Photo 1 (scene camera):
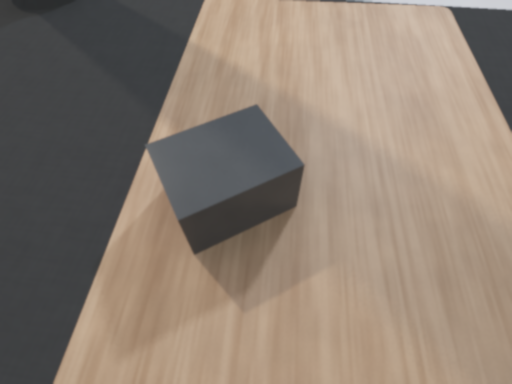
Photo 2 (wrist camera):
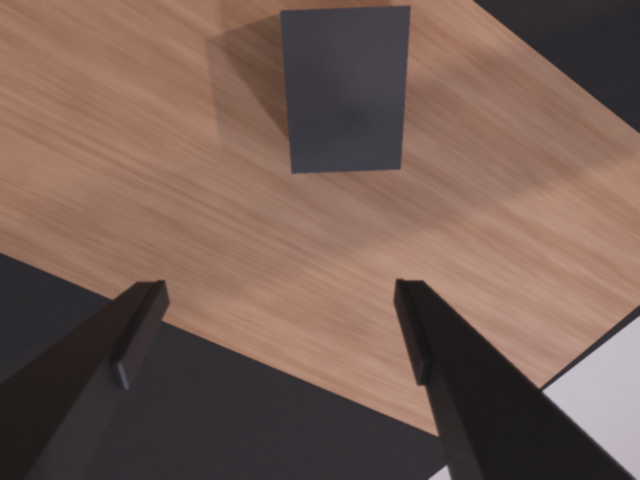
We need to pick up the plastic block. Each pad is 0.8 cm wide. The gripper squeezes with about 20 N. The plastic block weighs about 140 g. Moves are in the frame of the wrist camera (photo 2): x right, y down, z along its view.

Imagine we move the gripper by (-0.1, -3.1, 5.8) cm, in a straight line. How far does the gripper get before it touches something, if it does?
All the way
